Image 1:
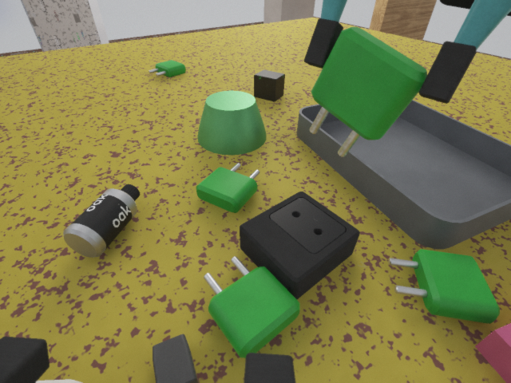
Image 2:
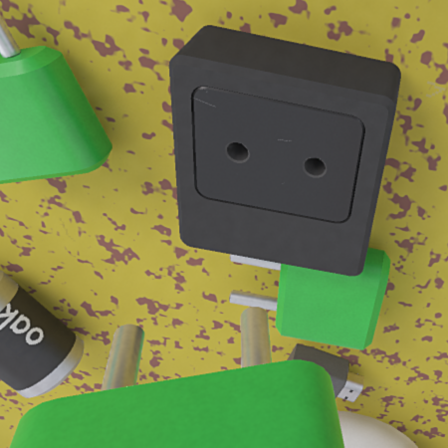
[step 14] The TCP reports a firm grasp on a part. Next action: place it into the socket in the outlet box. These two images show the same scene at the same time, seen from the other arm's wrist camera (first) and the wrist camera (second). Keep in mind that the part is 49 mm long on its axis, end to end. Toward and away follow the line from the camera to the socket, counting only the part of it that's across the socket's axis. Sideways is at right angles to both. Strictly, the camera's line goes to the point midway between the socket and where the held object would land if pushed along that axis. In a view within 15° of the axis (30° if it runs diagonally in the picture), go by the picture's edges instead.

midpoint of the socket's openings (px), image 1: (306, 222)
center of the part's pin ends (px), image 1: (326, 142)
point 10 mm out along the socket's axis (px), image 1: (309, 211)
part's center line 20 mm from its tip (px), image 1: (347, 110)
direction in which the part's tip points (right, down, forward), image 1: [-0.31, 0.64, 0.70]
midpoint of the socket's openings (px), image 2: (275, 160)
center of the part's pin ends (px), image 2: (193, 323)
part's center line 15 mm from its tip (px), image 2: (188, 395)
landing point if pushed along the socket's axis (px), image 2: (276, 145)
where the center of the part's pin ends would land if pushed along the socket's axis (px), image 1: (311, 219)
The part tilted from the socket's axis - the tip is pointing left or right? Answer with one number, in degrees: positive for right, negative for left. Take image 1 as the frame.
-18.9
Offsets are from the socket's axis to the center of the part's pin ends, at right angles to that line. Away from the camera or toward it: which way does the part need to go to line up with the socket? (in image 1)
toward
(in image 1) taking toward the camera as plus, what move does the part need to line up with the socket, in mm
+3.4 mm
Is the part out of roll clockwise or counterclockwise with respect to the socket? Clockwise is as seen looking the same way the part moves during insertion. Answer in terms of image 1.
counterclockwise
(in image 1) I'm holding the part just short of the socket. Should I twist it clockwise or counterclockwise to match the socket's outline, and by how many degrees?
Clockwise, 8.6 degrees.
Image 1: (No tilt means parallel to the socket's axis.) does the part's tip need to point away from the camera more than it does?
no
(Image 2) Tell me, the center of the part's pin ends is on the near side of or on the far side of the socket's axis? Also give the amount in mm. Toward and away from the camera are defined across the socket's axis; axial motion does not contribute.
3.9 mm to the near side
